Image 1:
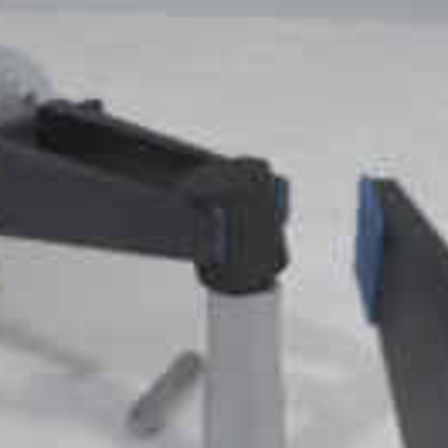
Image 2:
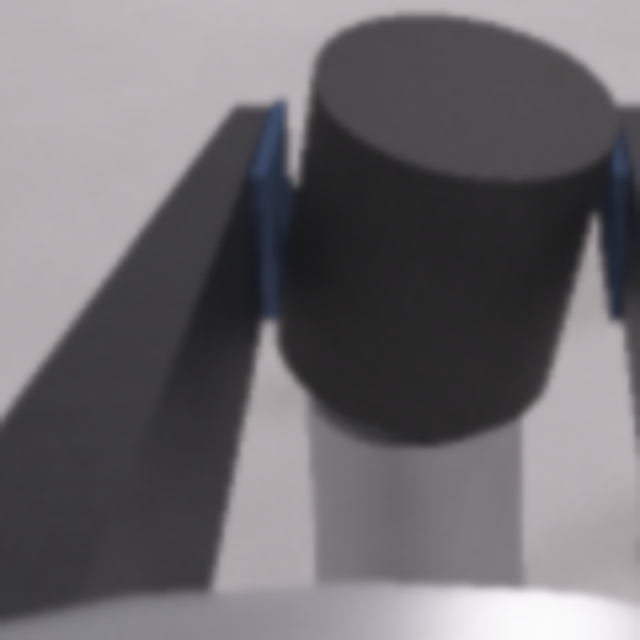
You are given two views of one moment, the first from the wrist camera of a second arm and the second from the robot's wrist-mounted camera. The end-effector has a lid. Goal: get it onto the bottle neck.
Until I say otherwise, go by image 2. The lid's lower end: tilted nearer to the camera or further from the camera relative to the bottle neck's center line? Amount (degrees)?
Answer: 7° further
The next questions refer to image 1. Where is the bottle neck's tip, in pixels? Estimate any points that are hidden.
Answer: (243, 282)
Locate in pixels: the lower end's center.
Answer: (243, 268)
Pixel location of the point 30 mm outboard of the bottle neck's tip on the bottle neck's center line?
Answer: (243, 169)
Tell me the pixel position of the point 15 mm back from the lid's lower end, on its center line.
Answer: (231, 215)
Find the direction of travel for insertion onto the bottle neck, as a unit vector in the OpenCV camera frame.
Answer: [0.01, 0.94, 0.34]
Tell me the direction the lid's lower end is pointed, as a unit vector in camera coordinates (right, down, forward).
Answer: [0.22, 0.89, 0.41]
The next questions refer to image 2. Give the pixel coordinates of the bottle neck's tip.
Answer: (414, 380)
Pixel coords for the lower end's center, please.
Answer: (413, 344)
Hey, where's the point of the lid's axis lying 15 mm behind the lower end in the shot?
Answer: (443, 203)
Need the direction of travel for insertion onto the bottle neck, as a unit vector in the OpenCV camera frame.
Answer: [0.00, 0.88, 0.47]
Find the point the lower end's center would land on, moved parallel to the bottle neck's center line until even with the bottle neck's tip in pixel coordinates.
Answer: (414, 381)
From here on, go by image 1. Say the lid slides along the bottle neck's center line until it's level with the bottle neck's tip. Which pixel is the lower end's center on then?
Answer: (243, 282)
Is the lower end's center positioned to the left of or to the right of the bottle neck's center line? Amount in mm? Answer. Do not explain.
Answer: 0.1 mm left
